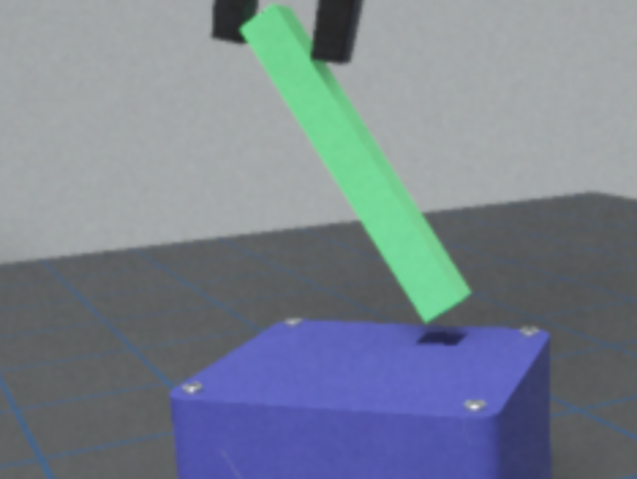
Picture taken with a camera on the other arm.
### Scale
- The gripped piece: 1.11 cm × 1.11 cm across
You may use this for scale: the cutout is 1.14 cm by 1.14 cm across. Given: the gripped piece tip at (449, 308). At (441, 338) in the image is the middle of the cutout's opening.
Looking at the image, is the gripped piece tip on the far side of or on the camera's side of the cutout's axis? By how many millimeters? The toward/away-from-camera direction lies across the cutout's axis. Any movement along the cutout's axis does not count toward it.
Hard to tell from this view: probably between 9.0 mm to the camera's side and 2.0 mm to the far side. A closer look or another angle would help.
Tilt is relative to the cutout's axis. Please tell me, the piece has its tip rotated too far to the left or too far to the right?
Too far to the right.
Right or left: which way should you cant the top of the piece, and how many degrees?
Right, 30 degrees
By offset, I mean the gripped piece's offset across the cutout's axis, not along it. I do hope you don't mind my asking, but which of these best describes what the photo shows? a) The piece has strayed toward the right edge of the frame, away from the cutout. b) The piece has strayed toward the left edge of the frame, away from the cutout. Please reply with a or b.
a
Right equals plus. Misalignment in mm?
2.2 mm
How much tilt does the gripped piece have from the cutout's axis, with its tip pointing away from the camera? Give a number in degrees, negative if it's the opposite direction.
-12
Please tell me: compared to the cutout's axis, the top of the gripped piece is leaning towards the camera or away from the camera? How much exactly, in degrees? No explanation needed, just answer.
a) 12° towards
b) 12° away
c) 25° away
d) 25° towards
b
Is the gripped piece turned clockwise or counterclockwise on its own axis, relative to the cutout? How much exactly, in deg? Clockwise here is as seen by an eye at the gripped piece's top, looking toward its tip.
Hard to tell from this view: somewhere between 9° clockwise and 21° counterclockwise. I'd look again from closer, or from another side.
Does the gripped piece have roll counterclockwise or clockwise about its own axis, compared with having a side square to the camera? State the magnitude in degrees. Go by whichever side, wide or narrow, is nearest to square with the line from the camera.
Hard to tell from this view: somewhere between 43° clockwise and 13° clockwise. A closer look or another angle would help.
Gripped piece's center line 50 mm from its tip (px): (345, 143)
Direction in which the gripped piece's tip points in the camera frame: [0.53, 0.84, 0.02]
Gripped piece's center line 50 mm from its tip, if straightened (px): (442, 111)
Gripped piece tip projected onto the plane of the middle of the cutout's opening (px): (450, 341)
